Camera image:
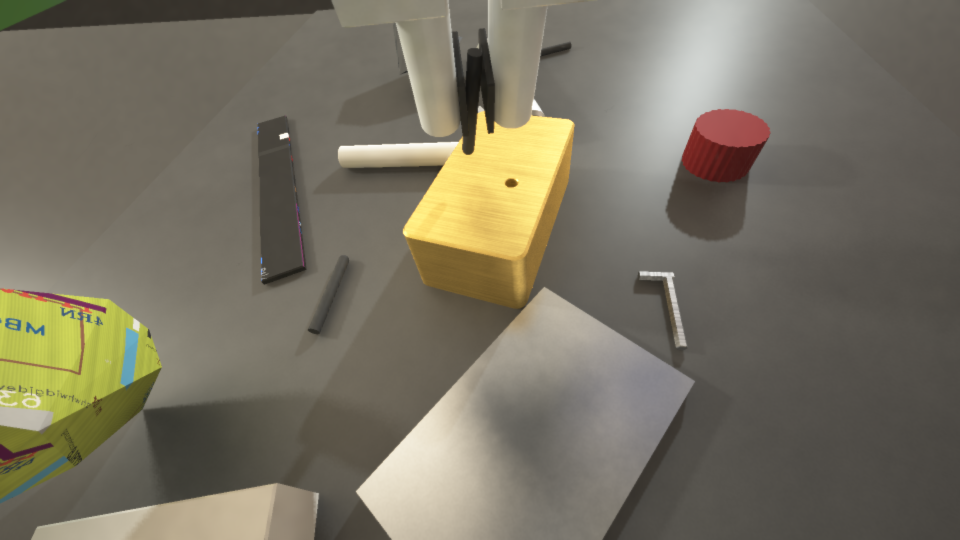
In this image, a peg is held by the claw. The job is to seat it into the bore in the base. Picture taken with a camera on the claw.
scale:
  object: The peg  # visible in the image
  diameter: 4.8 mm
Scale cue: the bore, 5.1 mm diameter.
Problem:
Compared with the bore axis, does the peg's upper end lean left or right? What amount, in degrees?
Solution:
Right, 11°
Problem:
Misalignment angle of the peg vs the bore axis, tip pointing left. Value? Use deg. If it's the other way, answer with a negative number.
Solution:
11
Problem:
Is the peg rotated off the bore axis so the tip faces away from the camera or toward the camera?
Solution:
Away
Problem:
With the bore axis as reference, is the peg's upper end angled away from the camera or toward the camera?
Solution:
Toward
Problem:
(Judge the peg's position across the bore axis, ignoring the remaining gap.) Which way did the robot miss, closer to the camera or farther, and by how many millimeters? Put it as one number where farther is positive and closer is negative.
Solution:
+9.5 mm
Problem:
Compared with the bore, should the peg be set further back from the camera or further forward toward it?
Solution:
Further forward
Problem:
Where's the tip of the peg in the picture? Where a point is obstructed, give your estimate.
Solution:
(467, 153)
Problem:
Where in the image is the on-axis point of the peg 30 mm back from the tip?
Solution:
(473, 79)
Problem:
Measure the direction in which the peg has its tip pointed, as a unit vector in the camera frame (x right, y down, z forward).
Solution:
[-0.09, 0.51, 0.86]
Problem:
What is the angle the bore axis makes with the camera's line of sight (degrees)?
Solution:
50°
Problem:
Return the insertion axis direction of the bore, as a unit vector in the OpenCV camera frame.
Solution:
[0.10, 0.60, 0.80]
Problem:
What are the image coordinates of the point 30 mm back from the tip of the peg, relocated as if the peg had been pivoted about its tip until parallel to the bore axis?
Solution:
(455, 74)
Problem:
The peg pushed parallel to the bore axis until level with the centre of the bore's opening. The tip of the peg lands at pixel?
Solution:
(470, 171)
